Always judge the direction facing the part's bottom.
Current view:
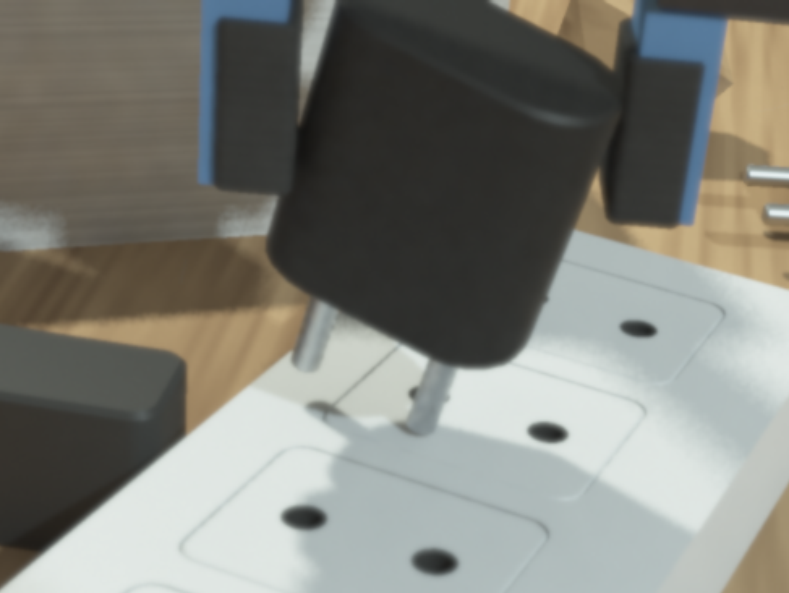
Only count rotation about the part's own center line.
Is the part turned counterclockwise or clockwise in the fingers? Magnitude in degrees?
25 degrees counterclockwise
